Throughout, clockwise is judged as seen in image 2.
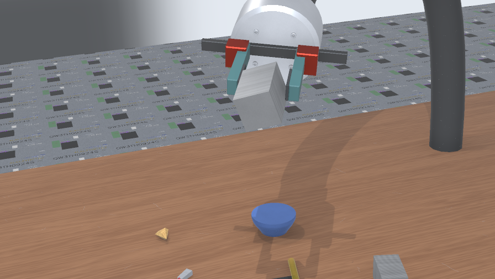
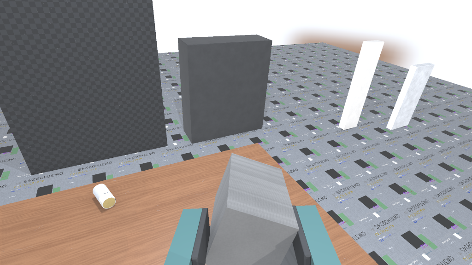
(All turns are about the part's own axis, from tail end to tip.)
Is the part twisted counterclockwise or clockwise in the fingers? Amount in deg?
clockwise, 22.0 deg
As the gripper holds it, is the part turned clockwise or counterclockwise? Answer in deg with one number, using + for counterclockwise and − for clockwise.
-22.0
